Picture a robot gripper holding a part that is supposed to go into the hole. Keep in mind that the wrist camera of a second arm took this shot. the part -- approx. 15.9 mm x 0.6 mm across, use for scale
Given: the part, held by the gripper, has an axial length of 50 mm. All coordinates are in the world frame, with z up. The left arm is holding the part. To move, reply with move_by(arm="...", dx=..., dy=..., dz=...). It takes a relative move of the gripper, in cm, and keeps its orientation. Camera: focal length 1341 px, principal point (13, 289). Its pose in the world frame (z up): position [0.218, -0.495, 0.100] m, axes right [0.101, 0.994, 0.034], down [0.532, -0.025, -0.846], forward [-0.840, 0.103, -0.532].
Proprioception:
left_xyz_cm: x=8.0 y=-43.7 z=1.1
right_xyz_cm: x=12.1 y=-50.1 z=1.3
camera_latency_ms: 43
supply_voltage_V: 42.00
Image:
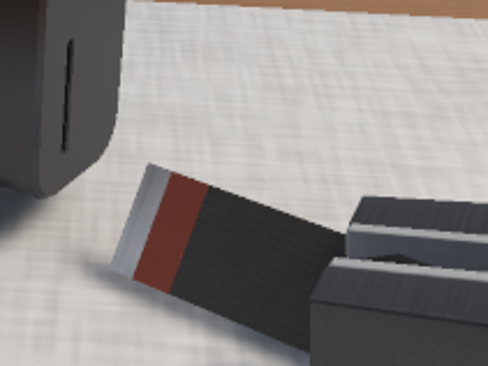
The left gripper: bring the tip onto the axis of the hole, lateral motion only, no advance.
move_by(arm="left", dx=-0.1, dy=0.1, dz=1.4)

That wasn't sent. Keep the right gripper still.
move_by(arm="right", dx=0.0, dy=0.0, dz=0.0)

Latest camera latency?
43 ms
